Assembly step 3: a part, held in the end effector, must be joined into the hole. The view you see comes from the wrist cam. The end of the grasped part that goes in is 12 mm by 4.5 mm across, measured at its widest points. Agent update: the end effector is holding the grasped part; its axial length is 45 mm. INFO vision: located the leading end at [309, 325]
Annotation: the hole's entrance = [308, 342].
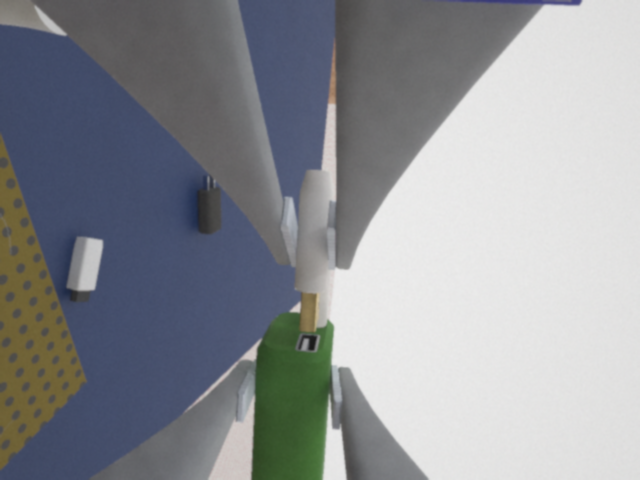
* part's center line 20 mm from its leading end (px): [313, 259]
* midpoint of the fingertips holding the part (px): [314, 256]
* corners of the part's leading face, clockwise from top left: [303, 317], [318, 319], [314, 332], [299, 331]
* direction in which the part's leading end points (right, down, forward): [-0.06, 0.98, 0.17]
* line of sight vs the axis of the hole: 68.3°
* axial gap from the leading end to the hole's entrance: 5.4 mm
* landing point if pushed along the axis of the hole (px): [308, 342]
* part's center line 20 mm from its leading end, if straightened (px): [313, 259]
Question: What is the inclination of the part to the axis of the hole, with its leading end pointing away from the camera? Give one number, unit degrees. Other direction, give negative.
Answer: 0.0
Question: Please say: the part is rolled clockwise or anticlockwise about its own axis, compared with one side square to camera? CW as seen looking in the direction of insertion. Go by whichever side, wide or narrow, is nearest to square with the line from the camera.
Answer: clockwise
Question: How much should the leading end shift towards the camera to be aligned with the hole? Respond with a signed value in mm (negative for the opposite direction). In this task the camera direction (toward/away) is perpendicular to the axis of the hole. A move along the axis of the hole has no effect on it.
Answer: 0.0
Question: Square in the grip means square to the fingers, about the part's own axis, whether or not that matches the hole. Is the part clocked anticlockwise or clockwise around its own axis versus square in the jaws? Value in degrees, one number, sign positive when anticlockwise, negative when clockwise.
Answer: 0.0
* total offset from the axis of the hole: 0.0 mm
